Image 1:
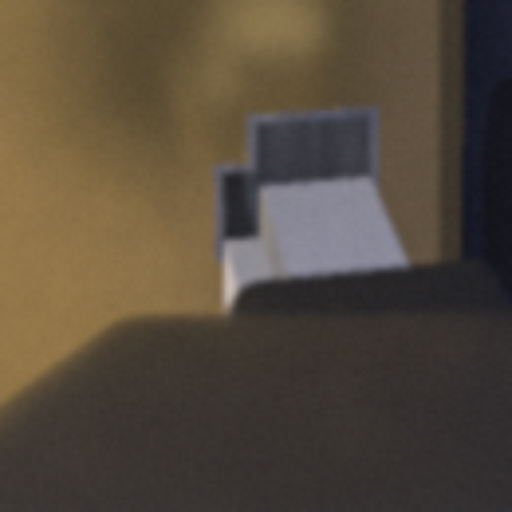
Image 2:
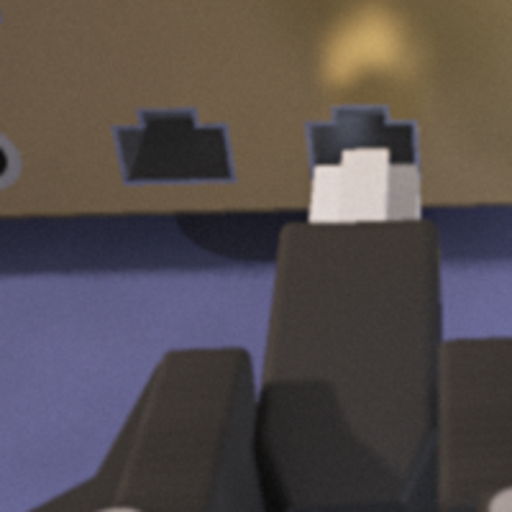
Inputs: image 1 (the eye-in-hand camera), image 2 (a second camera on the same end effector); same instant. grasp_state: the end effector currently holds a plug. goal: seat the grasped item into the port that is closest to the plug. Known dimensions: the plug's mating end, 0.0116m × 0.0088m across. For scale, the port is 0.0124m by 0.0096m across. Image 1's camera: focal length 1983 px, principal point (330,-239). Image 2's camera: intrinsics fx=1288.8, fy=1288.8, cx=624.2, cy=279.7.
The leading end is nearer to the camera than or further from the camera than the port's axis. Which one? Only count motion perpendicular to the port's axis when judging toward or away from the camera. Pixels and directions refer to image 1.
Nearer
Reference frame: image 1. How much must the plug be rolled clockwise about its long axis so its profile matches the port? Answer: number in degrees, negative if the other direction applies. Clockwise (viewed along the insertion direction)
0
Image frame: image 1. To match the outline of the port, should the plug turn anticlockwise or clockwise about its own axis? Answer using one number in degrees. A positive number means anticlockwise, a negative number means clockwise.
0
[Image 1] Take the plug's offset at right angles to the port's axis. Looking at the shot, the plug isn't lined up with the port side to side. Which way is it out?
Left
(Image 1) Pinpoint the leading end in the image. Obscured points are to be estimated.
(315,268)
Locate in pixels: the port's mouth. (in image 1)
(313,207)
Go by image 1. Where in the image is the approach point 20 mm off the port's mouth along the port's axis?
(358,371)
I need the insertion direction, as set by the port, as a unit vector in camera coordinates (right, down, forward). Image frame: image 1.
[-0.13, -0.24, 0.96]
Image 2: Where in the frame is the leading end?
(368,187)
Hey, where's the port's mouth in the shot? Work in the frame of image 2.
(363,150)
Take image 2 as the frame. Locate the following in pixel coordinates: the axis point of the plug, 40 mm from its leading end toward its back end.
(355,438)
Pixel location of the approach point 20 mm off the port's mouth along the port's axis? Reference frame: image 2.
(356,245)
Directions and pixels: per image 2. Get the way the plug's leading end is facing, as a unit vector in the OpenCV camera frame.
[-0.12, -0.65, 0.75]
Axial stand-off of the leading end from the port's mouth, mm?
10.1 mm
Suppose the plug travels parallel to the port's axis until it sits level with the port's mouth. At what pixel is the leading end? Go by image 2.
(371,142)
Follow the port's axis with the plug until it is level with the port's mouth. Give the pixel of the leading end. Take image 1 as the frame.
(295,193)
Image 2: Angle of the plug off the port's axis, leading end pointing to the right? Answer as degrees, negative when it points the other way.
0
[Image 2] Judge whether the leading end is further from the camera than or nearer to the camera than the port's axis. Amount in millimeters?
Nearer, 1.3 mm
